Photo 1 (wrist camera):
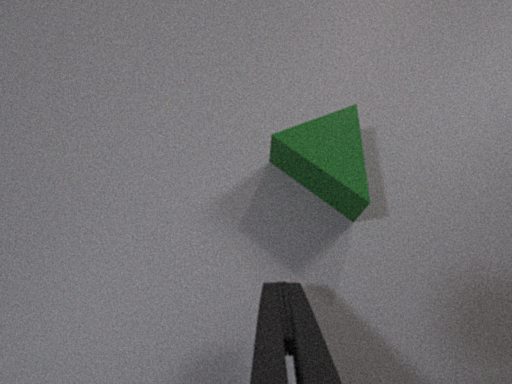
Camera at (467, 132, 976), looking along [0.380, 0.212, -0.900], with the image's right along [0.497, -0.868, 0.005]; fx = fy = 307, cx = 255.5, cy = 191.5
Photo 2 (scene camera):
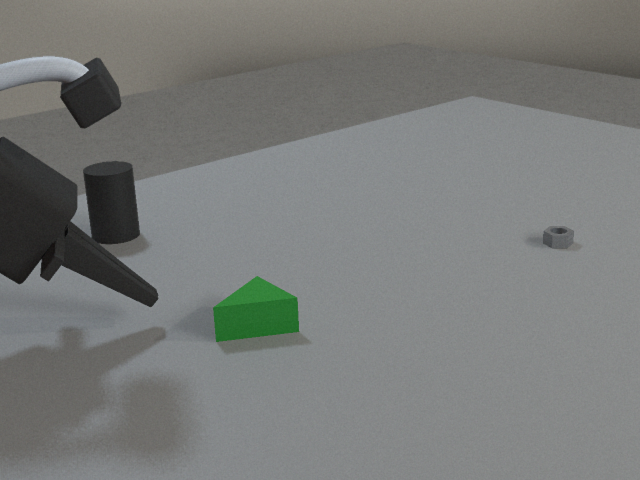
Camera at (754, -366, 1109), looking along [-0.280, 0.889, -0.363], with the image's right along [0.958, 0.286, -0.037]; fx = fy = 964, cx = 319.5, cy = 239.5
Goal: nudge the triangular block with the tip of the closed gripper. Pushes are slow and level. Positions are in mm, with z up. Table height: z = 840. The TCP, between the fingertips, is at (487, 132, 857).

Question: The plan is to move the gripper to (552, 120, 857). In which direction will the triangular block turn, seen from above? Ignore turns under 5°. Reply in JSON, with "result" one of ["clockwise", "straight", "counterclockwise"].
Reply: {"result": "counterclockwise"}

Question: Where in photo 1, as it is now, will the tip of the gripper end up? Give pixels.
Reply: (372, 170)

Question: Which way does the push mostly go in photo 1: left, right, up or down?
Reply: up

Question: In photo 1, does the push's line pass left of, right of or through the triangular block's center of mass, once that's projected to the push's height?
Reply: Right of it

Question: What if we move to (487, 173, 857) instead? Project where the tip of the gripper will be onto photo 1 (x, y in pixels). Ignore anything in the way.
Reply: (190, 236)

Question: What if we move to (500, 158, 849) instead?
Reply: (239, 233)

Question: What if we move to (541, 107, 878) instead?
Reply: (416, 180)
